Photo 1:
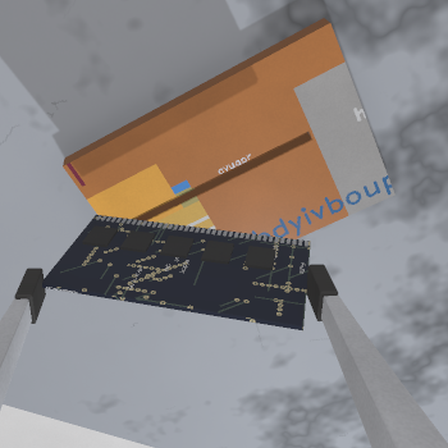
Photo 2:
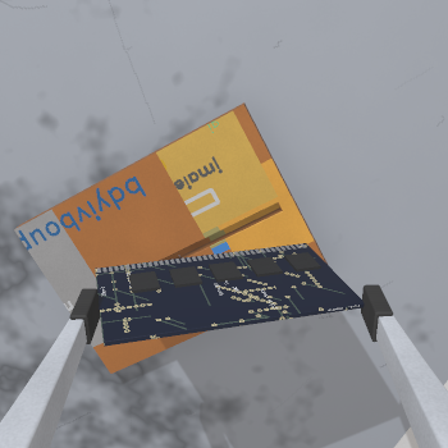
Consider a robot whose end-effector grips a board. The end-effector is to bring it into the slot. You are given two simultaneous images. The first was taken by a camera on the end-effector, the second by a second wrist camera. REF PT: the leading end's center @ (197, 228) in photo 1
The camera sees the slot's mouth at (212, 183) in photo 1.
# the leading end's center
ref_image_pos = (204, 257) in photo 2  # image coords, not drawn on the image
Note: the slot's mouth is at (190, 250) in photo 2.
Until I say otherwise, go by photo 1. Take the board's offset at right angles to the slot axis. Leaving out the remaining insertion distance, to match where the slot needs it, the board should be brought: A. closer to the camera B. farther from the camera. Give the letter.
A
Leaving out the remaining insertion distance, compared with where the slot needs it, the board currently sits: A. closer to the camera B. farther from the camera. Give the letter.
B
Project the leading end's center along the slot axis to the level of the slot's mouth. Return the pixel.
(192, 198)
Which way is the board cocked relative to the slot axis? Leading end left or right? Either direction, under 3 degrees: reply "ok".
Right
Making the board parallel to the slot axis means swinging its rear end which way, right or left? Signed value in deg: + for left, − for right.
-17
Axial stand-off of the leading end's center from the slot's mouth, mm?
22.2 mm
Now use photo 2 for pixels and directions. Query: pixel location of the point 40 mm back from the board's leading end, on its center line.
(234, 312)
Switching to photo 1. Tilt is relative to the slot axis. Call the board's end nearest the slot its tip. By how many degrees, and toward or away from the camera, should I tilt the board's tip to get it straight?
8 degrees, toward the camera.
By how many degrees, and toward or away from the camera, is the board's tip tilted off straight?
8 degrees, away from the camera.
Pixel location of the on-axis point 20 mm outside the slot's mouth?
(219, 210)
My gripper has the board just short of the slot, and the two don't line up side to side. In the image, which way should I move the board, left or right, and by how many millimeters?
Right, 9.3 mm
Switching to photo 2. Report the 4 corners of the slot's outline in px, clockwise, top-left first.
(105, 287), (277, 203), (282, 211), (109, 294)
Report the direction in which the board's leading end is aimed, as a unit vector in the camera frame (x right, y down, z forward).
[-0.23, -0.37, 0.90]
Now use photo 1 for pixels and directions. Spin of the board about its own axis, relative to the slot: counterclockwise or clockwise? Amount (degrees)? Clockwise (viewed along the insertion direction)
Clockwise, 27 degrees
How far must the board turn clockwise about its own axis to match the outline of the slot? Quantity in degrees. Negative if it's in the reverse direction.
-27
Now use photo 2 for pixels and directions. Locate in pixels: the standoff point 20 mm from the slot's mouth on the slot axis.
(184, 270)
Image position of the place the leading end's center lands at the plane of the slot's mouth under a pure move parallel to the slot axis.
(209, 236)
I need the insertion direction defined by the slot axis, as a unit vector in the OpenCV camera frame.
[0.09, -0.33, 0.94]
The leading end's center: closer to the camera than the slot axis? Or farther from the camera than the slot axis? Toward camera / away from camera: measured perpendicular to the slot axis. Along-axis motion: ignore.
Closer
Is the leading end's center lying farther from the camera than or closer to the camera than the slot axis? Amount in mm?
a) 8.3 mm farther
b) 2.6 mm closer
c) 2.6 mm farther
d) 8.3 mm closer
d
